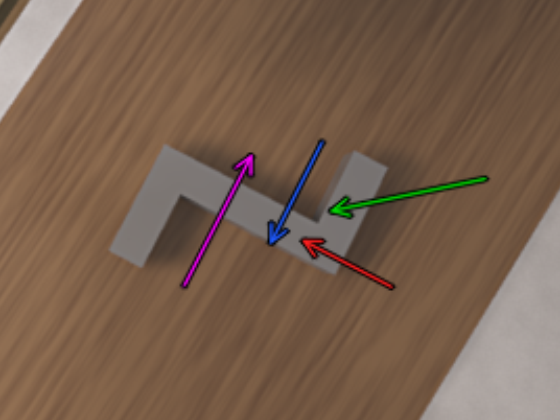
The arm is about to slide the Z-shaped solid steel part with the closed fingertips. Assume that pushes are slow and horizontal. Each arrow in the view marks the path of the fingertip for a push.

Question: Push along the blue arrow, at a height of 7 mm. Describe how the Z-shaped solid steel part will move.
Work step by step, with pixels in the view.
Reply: The push goes from (322, 142) to (271, 241).
In the view, it goes mostly down.
The center of mass is at (246, 209).
The push's line passes right of the center of mass.
Pushing down, right of the center of mass, turns it clockwise.
Answer: It slides, and turns clockwise by about 20° (seen from above).
